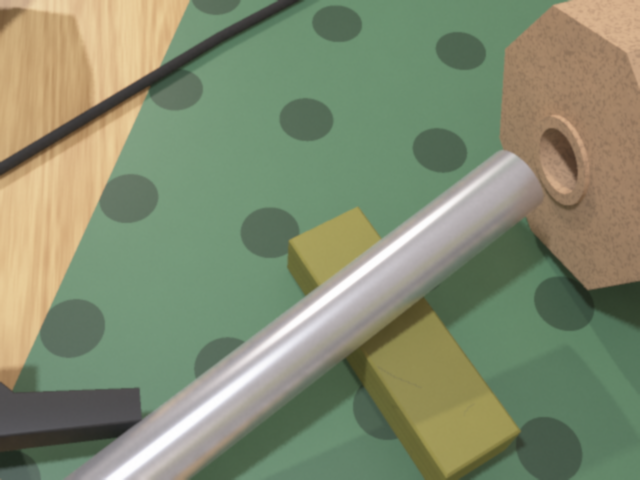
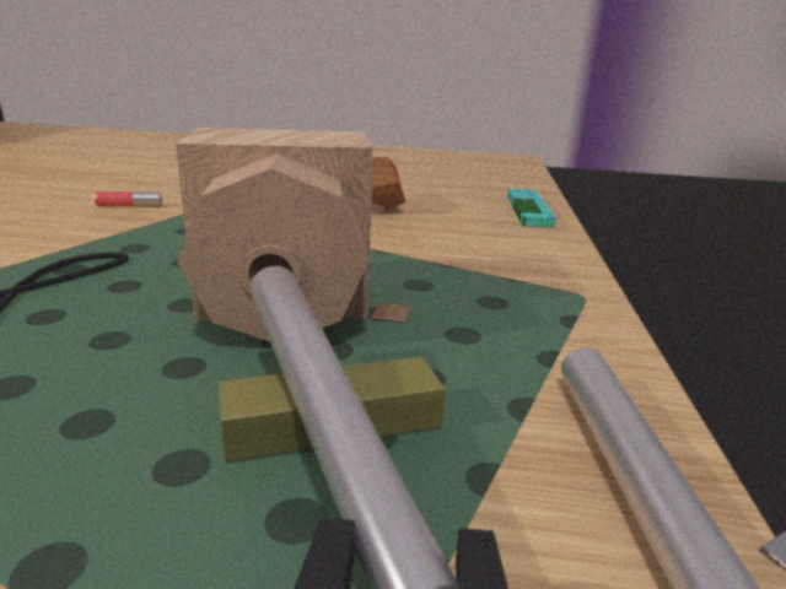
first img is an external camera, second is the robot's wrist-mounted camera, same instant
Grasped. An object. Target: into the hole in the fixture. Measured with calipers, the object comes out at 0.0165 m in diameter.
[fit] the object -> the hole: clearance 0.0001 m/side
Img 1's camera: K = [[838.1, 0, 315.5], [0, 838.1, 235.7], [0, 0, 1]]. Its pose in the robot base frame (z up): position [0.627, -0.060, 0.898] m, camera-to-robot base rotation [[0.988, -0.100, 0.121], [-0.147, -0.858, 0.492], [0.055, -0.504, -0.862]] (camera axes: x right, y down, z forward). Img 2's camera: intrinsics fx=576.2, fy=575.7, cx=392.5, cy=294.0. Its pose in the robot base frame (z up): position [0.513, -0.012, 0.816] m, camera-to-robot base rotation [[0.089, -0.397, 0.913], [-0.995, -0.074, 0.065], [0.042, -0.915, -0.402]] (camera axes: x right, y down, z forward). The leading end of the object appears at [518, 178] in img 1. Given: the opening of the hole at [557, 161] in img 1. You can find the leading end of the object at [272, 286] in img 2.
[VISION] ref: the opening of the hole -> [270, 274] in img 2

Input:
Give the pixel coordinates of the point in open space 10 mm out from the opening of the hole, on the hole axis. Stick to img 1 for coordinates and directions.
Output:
[522, 171]

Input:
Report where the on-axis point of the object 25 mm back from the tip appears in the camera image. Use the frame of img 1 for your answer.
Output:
[440, 238]

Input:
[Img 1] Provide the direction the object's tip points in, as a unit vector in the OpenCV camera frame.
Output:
[0.79, -0.58, 0.20]

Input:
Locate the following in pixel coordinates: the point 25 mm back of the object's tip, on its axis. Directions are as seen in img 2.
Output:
[291, 325]

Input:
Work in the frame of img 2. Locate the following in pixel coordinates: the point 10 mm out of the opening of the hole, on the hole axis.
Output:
[268, 284]

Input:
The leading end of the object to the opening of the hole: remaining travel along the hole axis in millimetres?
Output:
11.9 mm

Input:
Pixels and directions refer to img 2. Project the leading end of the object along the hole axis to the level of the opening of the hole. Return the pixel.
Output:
[275, 273]

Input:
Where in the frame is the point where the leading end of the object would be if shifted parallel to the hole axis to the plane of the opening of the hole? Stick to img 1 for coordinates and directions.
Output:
[561, 165]

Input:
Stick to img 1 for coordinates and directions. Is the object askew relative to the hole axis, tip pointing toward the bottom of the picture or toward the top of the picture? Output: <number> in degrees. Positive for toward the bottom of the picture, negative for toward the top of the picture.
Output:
-19.7

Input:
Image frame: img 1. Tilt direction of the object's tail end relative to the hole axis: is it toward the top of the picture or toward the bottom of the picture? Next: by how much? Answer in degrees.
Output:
19.7° down

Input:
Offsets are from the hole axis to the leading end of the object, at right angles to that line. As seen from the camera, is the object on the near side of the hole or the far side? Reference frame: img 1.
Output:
near

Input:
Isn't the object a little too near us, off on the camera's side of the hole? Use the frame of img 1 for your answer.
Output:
Yes
